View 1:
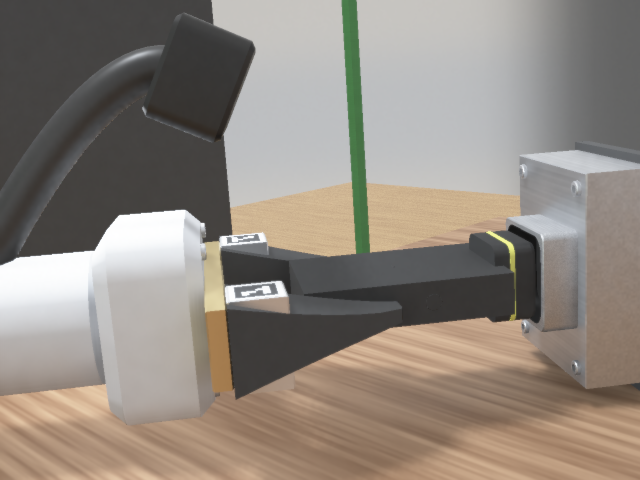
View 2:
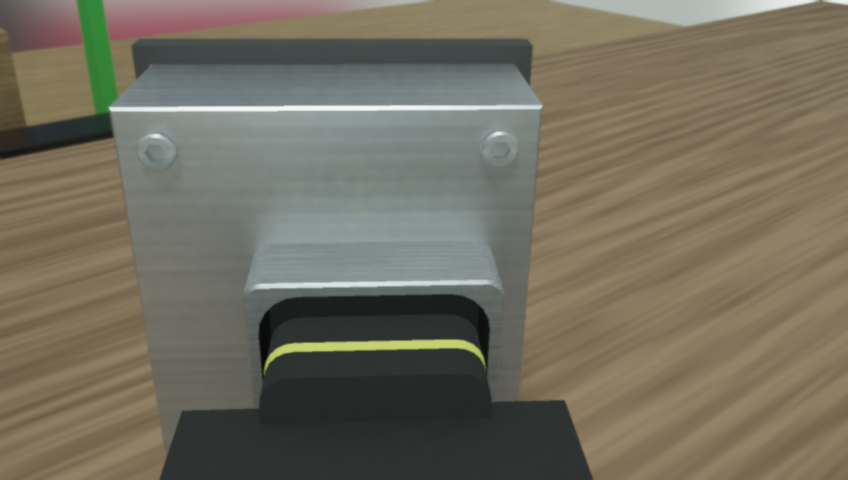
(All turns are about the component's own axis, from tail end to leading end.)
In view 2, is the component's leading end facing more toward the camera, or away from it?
Away

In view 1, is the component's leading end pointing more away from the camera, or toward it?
Away
